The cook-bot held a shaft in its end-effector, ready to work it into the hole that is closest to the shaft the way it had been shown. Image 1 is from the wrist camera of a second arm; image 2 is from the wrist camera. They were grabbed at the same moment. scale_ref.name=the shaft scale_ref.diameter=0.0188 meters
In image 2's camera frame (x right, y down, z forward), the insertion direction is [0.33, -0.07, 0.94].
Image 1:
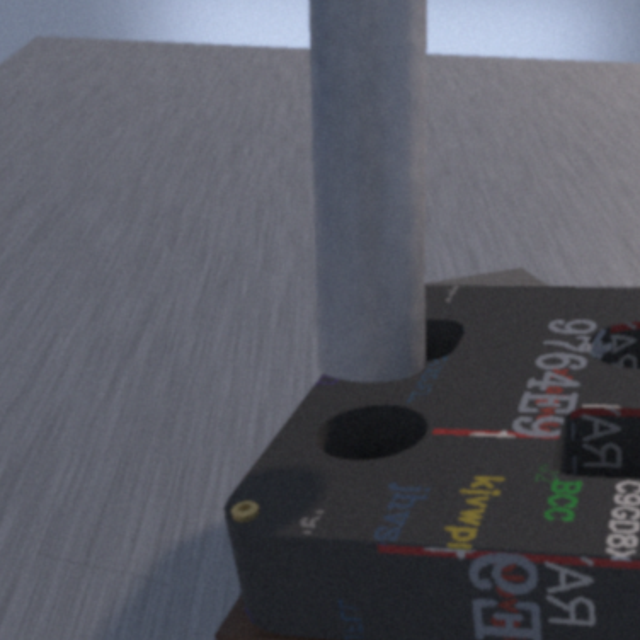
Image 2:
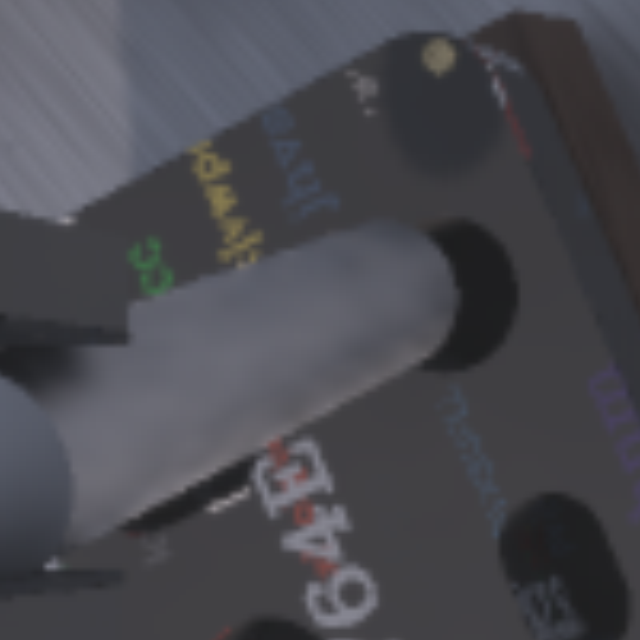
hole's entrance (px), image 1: (371, 431)
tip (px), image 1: (371, 365)
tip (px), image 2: (387, 294)
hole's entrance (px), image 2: (443, 294)
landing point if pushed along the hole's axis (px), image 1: (380, 434)
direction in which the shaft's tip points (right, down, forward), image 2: [0.32, -0.24, 0.92]

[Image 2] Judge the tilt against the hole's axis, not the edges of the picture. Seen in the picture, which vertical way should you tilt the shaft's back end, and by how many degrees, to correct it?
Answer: Up, 9.6°

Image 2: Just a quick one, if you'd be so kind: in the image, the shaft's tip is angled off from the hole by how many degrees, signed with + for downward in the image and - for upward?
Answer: -9.6°
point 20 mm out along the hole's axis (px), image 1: (358, 332)
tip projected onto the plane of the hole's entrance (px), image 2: (428, 294)
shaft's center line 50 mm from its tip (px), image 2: (203, 375)

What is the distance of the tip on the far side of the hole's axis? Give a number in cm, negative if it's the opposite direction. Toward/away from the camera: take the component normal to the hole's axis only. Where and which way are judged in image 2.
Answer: 0.22

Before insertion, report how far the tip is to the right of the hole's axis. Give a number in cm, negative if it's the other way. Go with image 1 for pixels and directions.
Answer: 0.15

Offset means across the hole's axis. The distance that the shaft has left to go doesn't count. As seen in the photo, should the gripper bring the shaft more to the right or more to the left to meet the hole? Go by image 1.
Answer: It should bring it more to the left.
